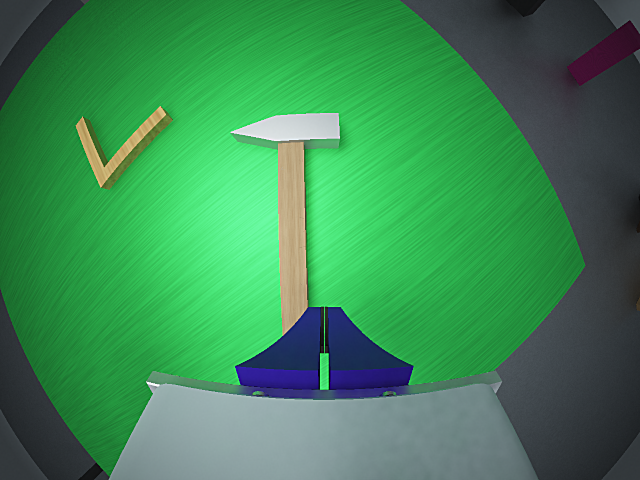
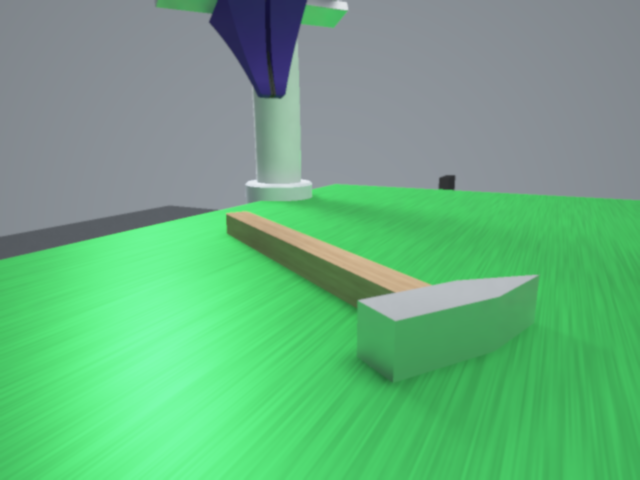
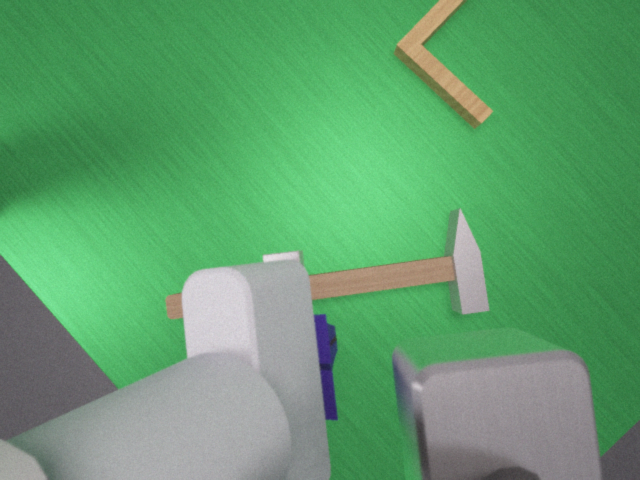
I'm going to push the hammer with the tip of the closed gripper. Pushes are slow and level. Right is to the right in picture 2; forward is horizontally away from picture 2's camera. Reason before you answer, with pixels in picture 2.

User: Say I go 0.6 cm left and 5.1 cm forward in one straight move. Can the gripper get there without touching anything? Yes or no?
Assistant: Path of the gripper's tip: (272, 96) to (270, 102)
Height above the table: 10.4 cm to 10.4 cm
Nothing is in the way.
Answer: Yes
